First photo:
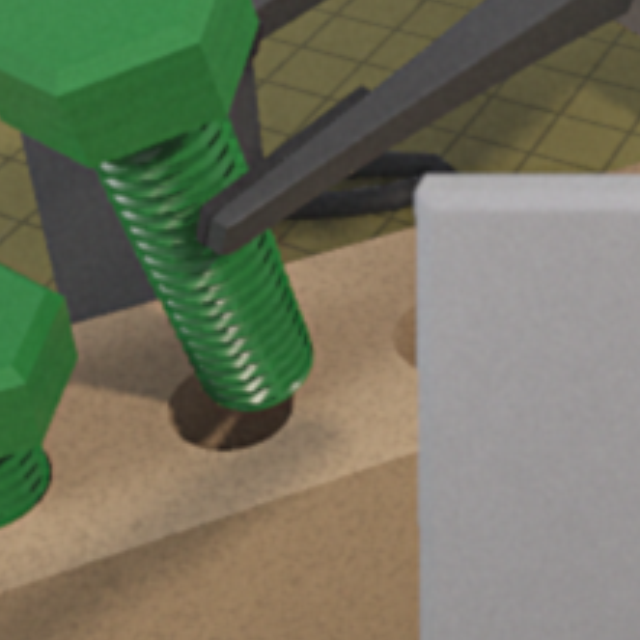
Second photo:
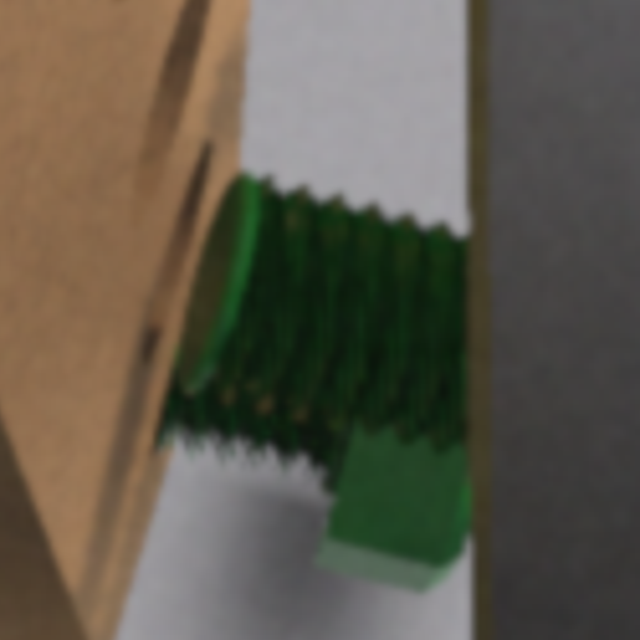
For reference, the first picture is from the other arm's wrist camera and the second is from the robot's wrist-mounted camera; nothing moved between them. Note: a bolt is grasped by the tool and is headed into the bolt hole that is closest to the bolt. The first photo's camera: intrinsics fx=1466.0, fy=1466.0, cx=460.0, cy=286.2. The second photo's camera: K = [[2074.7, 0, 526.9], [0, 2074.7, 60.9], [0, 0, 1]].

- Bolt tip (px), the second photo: [208, 277]
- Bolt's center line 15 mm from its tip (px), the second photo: [416, 330]
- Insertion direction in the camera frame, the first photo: [0.00, 0.76, 0.65]
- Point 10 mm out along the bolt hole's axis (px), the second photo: [315, 288]
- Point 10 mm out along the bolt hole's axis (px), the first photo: [223, 348]
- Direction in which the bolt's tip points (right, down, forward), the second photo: [-0.93, -0.27, -0.26]
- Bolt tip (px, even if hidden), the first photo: [258, 365]
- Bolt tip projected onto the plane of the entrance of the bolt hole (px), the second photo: [166, 266]

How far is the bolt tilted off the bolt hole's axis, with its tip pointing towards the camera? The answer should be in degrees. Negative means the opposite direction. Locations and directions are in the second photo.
12.7

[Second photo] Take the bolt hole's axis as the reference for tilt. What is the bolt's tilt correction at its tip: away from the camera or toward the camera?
The tip needs 12.7° away from the camera.
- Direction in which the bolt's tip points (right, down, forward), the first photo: [0.16, 0.64, 0.75]

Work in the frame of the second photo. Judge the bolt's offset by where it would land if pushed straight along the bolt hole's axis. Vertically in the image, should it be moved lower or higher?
Higher

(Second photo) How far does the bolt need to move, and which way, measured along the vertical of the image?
1 mm toward the top
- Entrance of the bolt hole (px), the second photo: [178, 251]
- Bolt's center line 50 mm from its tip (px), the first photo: [135, 81]
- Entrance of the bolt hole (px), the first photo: [231, 405]
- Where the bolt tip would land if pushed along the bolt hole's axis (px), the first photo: [260, 381]

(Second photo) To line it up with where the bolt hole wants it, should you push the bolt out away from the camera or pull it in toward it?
Push out

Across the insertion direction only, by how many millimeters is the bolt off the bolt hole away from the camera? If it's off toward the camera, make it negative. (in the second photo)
-5 mm
